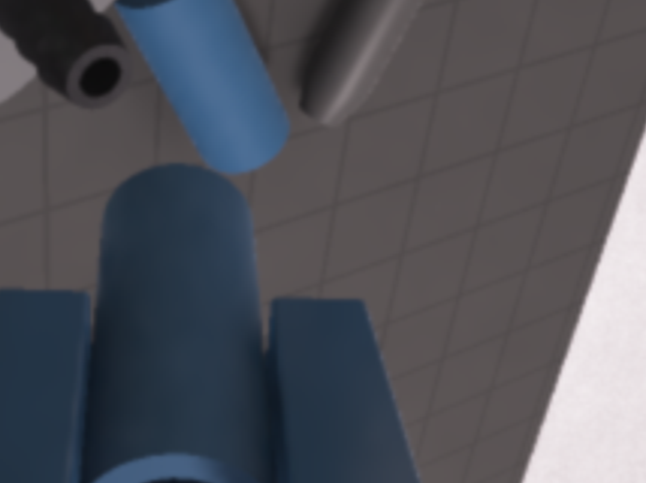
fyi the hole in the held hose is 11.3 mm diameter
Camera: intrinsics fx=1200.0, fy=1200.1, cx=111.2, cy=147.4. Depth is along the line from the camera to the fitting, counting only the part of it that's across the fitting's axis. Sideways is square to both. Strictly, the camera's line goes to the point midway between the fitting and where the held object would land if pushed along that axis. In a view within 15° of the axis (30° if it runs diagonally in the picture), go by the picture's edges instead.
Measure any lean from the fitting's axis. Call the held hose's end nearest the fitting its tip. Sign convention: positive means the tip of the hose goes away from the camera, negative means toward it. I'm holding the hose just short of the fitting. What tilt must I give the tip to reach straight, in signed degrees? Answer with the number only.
-21

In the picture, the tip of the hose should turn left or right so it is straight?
left

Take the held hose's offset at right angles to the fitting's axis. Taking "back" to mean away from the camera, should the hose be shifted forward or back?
forward

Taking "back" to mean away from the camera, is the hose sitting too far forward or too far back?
too far back

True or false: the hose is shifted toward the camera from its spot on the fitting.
False
